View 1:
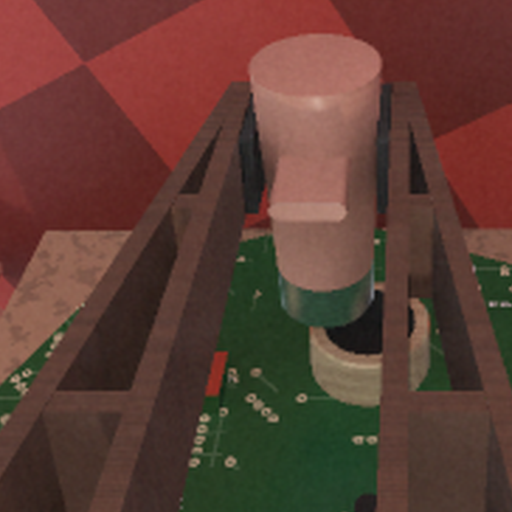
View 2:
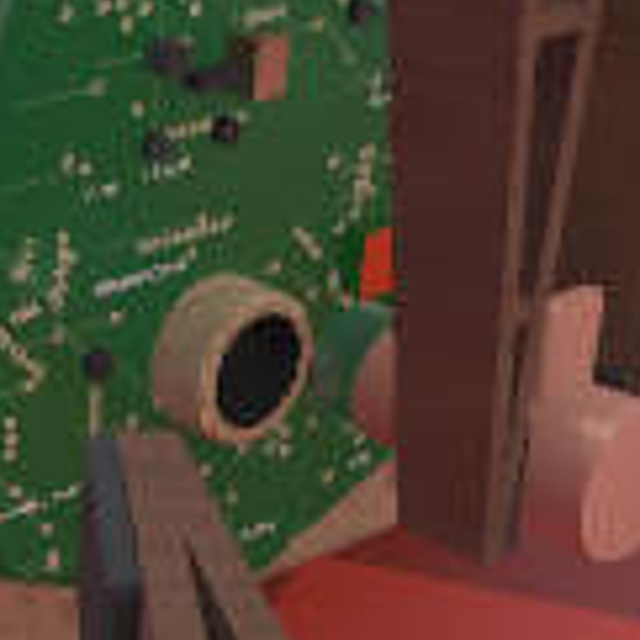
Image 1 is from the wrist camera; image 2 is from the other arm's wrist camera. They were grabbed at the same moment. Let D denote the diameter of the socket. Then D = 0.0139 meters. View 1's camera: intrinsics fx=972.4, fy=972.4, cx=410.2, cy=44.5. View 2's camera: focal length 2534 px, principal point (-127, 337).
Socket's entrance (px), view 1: (369, 321)
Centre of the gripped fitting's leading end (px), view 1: (327, 296)
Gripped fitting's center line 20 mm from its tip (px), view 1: (321, 182)
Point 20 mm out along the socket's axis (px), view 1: (366, 213)
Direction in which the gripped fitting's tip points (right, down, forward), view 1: [0.00, 0.89, 0.46]
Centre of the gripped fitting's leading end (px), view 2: (346, 357)
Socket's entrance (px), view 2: (258, 371)
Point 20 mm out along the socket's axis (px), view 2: (394, 434)
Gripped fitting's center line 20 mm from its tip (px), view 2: (489, 421)
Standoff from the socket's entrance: 8 mm
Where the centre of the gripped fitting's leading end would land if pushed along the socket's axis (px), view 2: (296, 335)
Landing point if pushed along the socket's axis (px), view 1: (329, 335)
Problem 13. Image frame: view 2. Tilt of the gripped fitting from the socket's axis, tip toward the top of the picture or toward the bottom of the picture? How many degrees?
0.0°
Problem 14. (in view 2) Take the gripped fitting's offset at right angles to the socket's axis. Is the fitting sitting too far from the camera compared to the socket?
Yes
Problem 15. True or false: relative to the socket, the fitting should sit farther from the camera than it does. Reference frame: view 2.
False
